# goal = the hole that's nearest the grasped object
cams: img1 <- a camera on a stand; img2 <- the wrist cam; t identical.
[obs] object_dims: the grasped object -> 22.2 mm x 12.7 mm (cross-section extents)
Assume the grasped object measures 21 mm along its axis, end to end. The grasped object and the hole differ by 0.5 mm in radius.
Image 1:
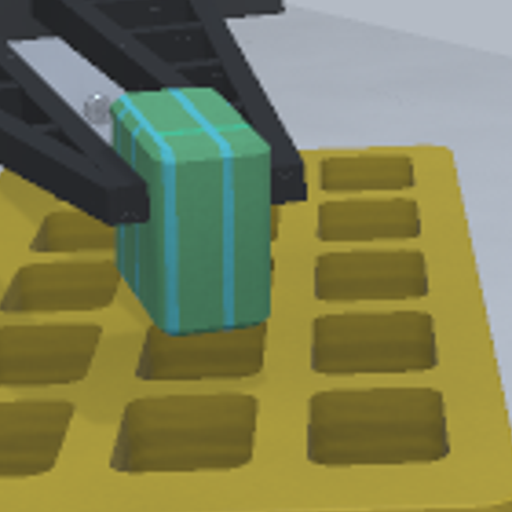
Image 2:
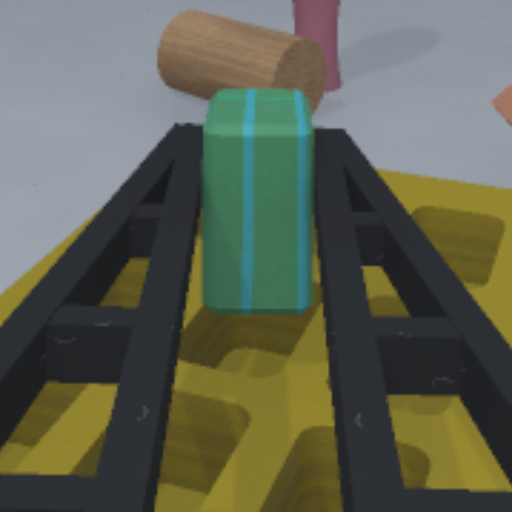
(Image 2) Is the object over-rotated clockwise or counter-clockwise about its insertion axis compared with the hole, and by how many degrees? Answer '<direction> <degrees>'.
counter-clockwise 19.1
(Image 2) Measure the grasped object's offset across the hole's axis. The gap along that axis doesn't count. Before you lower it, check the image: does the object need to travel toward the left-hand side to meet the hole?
Yes
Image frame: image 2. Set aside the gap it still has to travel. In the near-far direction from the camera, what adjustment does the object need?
Move it farther from the camera.
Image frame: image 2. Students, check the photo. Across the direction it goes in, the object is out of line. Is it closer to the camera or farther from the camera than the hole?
Closer
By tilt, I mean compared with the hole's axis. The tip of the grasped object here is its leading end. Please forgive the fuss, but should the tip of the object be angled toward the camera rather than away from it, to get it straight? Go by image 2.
No
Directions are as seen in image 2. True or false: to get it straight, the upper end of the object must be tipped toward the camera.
True
